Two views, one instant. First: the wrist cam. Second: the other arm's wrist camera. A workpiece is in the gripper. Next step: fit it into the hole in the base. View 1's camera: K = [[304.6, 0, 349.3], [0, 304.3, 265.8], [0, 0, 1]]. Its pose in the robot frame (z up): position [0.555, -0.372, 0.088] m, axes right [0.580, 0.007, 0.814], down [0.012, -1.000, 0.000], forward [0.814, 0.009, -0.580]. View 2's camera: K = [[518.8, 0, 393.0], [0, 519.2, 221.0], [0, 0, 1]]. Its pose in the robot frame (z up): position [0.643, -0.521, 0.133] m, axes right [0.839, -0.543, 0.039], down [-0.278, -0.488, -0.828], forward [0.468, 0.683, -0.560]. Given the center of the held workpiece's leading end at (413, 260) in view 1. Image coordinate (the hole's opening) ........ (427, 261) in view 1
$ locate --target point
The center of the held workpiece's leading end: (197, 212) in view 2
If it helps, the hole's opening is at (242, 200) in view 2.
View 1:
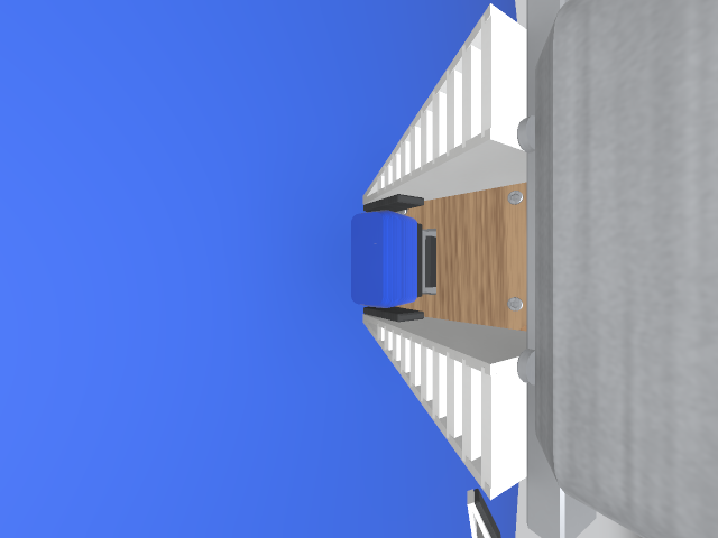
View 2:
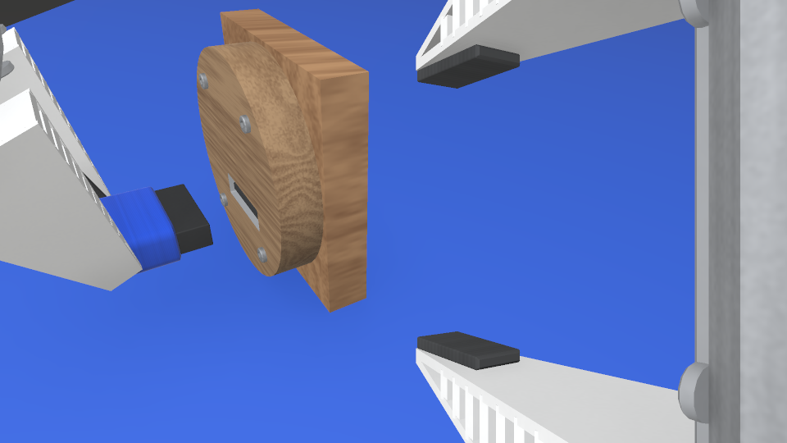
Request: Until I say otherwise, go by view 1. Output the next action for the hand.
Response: It's lined up and straight, so guide it straight in.
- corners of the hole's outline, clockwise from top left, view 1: (418, 229), (436, 228), (436, 294), (418, 293)
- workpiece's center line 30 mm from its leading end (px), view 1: (374, 259)
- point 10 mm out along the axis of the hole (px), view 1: (418, 261)
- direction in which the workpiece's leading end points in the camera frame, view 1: [0.58, 0.00, 0.81]
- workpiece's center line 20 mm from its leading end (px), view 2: (132, 230)
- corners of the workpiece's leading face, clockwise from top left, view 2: (183, 183), (209, 224), (213, 245), (187, 202)
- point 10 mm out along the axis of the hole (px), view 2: (213, 208)
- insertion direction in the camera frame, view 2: [0.84, -0.28, 0.47]
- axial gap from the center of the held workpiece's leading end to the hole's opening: 15.1 mm
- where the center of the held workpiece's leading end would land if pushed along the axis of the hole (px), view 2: (242, 200)
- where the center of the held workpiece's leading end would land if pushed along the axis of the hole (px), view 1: (427, 261)
